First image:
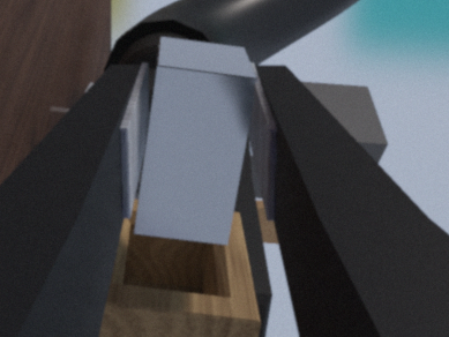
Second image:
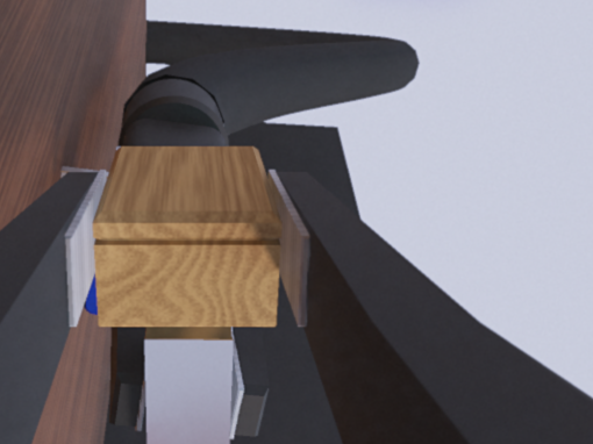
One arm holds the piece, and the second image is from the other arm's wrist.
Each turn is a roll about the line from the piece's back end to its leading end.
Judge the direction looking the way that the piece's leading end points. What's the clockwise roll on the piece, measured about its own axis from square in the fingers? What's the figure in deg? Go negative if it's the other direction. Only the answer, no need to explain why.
-2
